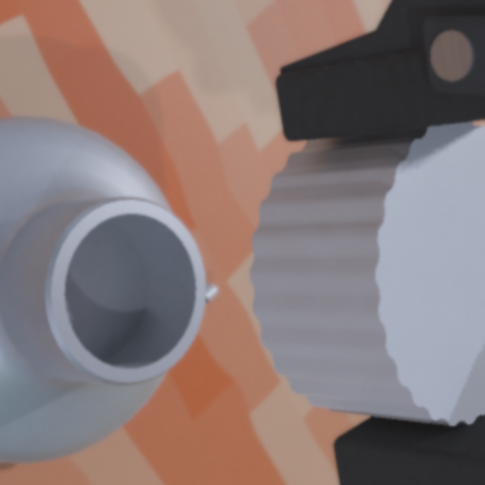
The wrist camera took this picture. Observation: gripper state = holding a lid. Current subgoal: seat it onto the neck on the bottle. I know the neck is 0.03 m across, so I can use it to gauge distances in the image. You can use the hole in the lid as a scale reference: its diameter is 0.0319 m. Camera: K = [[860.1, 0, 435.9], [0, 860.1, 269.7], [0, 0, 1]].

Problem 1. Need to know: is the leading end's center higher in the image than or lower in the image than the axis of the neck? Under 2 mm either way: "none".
higher
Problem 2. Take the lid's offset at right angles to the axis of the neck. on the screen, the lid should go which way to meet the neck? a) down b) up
a
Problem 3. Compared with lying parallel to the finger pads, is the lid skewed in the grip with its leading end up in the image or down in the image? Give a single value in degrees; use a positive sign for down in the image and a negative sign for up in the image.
0
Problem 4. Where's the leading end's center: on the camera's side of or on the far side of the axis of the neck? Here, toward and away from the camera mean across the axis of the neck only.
camera's side
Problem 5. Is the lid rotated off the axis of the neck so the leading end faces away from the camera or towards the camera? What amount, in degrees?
0°
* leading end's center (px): x=351, y=271
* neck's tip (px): x=135, y=291
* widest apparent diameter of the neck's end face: 182 px
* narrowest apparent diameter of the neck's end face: 153 px
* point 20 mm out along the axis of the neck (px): x=223, y=292
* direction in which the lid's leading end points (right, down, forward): [-0.83, 0.00, 0.55]
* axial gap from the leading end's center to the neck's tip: 45.0 mm
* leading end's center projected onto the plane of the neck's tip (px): x=129, y=271
